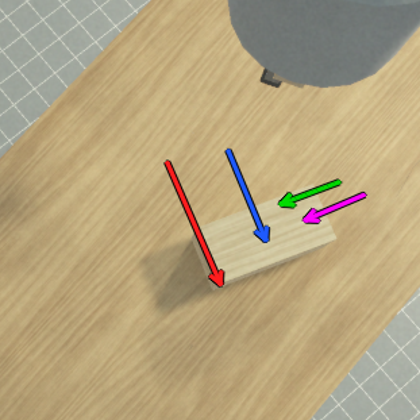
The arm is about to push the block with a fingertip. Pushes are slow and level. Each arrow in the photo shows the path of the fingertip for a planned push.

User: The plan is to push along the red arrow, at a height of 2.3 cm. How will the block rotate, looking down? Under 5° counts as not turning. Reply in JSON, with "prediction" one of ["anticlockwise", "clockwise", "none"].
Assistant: {"prediction": "anticlockwise"}
